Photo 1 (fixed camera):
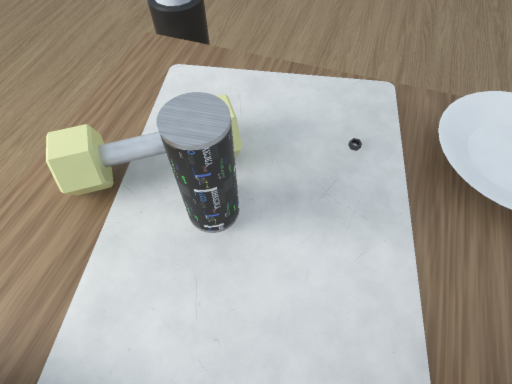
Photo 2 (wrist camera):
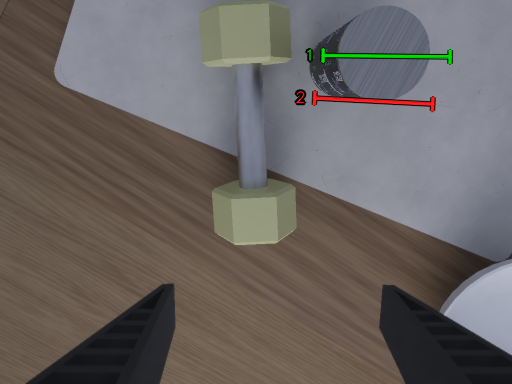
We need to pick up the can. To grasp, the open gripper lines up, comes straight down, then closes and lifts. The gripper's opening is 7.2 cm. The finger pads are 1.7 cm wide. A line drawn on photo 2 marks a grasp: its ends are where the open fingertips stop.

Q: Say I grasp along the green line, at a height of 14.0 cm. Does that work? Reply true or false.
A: false
